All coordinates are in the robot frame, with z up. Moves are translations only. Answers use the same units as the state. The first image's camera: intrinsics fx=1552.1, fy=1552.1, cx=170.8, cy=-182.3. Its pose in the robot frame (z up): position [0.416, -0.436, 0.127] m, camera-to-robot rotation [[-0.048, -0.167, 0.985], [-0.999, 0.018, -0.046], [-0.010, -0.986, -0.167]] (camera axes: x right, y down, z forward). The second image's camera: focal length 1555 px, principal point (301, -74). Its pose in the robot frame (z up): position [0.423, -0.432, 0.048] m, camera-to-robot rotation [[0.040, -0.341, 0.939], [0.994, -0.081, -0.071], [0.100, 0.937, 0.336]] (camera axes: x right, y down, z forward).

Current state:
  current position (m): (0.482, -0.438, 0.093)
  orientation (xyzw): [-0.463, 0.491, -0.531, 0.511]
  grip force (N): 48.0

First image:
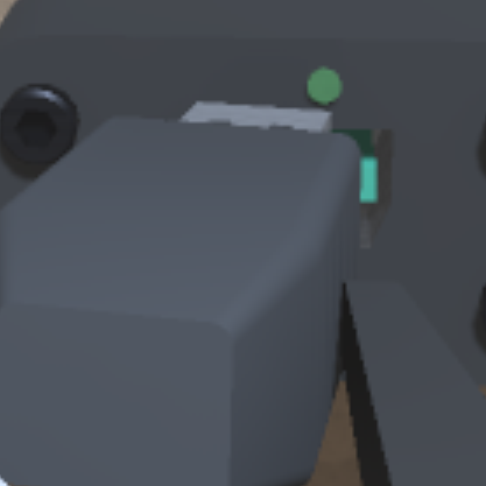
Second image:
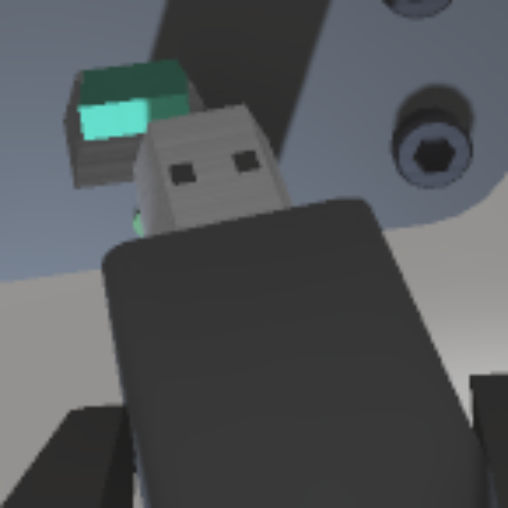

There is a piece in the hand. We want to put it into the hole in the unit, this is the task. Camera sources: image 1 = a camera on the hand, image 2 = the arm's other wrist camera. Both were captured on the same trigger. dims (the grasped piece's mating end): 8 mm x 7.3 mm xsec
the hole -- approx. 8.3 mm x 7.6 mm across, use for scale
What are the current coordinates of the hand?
(0.482, -0.438, 0.093)
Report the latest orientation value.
[-0.463, 0.491, -0.531, 0.511]
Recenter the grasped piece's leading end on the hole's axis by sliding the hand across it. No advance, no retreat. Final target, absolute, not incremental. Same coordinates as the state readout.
(0.482, -0.442, 0.091)
